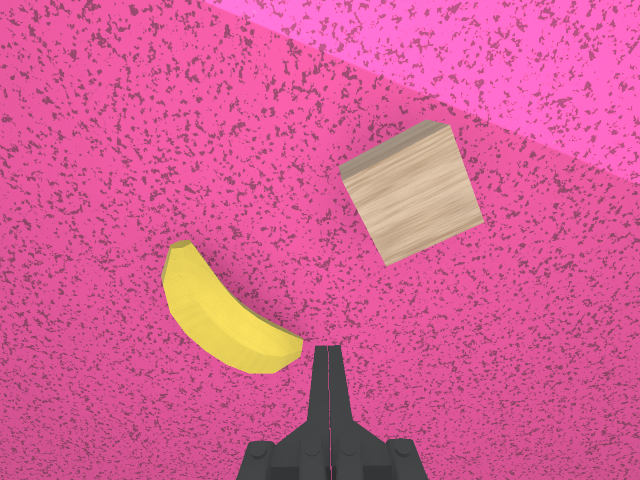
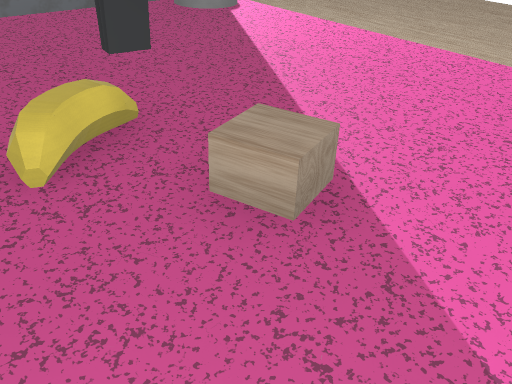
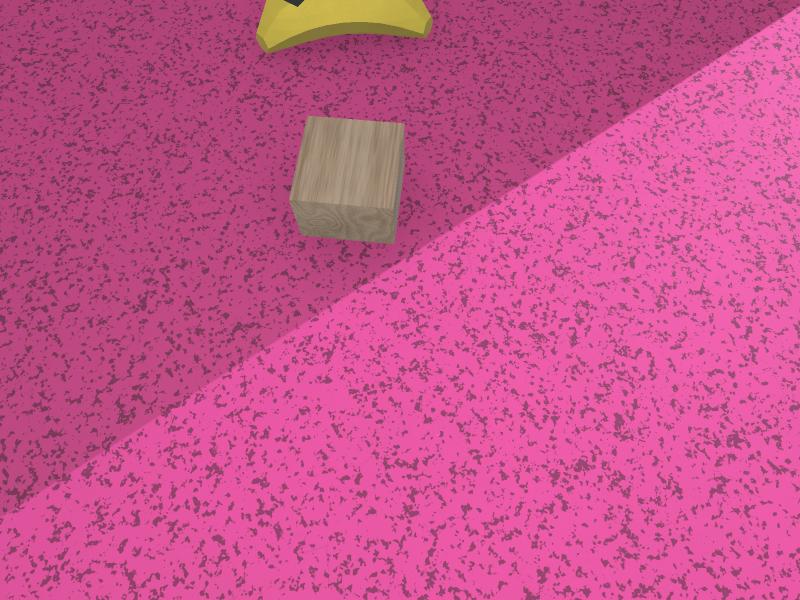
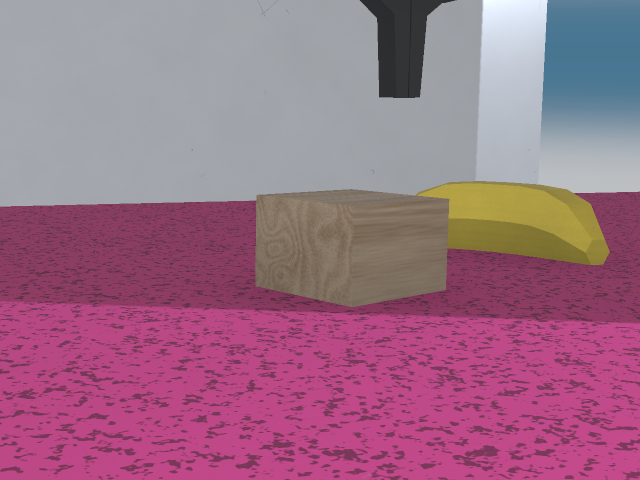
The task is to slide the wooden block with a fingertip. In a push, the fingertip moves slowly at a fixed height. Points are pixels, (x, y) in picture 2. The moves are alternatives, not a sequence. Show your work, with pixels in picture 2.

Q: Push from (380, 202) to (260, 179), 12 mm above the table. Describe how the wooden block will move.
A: Center of mass: (274, 157)
Looking along the push, its line passes 16 mm left of the center of mass.
Pushing on the left turns it clockwise.
Answer: It slides, and turns clockwise by about 40° (seen from above).

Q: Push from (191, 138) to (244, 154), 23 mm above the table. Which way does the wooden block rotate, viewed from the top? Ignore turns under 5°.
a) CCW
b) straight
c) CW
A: Center of mass: (274, 157)
Looking along the push, its line passes 16 mm right of the center of mass.
Pushing on the right turns it counterclockwise.
Answer: a

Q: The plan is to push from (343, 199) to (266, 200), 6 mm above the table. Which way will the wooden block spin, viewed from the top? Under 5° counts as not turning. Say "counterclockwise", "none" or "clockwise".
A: Center of mass: (274, 157)
Looking along the push, its line passes 24 mm left of the center of mass.
Pushing on the left turns it clockwise.
Answer: clockwise

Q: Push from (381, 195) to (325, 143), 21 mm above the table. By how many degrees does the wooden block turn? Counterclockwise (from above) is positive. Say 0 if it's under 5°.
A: Center of mass: (274, 157)
Looking along the push, its line passes 28 mm right of the center of mass.
Pushing on the right turns it counterclockwise.
Answer: 26

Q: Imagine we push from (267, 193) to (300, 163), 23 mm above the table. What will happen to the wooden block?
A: Center of mass: (274, 157)
Looking along the push, its line passes 20 mm right of the center of mass.
Pushing on the right turns it counterclockwise.
Answer: It slides, and turns counterclockwise by about 30° (seen from above).
